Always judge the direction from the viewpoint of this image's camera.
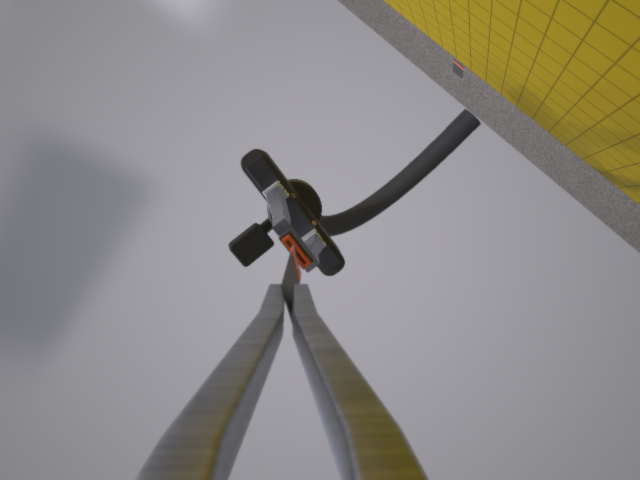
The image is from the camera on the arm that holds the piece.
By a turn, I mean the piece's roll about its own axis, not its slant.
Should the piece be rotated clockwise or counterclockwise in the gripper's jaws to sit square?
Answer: clockwise
